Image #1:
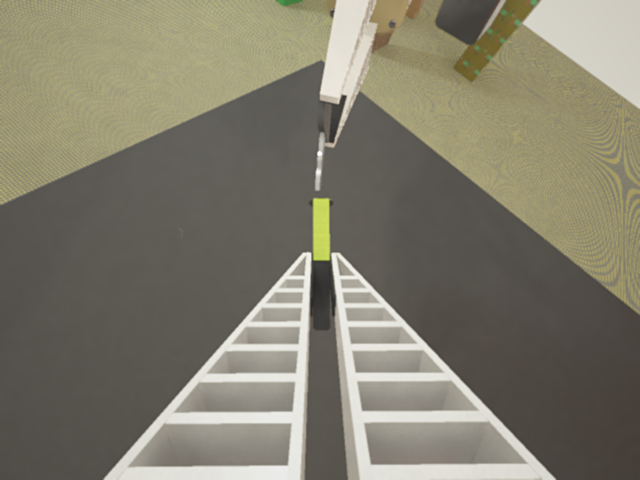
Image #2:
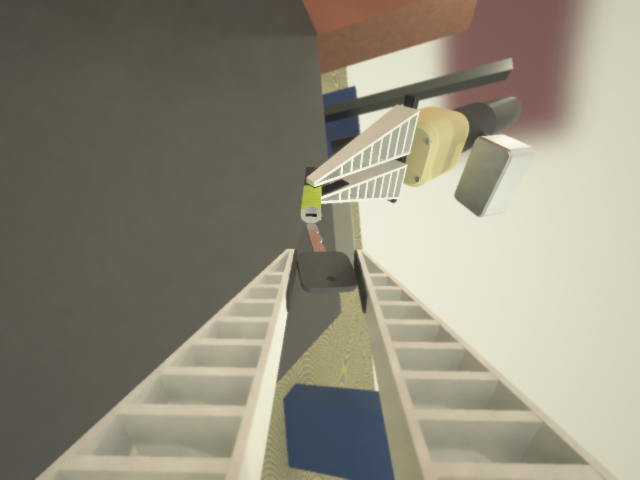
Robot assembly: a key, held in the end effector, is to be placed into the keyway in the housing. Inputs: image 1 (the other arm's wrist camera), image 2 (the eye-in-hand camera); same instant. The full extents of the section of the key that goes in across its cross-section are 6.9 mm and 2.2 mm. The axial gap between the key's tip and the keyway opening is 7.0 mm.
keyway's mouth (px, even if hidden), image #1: x=321, y=203
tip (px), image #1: x=317, y=191
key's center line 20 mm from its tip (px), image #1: x=321, y=154
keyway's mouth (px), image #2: x=311, y=215
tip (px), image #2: x=310, y=224
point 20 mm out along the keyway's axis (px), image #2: x=309, y=235
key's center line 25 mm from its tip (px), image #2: x=318, y=247
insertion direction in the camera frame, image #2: [0.01, -0.64, 0.77]
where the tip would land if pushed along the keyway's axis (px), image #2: x=311, y=217
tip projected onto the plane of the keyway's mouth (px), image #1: x=317, y=203
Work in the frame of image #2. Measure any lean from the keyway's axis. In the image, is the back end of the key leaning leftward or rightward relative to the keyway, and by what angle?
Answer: Rightward, 11.6°
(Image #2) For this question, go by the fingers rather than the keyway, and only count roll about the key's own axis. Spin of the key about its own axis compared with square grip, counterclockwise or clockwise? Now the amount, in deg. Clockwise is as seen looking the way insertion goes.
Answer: 6.8 degrees clockwise
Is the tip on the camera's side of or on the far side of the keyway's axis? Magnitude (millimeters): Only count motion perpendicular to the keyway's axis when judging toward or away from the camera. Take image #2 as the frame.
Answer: 1.8 mm to the far side
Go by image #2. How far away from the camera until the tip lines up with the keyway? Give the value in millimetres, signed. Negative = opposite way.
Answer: -1.8
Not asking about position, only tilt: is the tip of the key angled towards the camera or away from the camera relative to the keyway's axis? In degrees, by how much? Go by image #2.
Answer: 6.1 degrees away
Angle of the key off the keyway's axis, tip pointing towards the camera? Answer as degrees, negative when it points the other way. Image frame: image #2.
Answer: -6.1
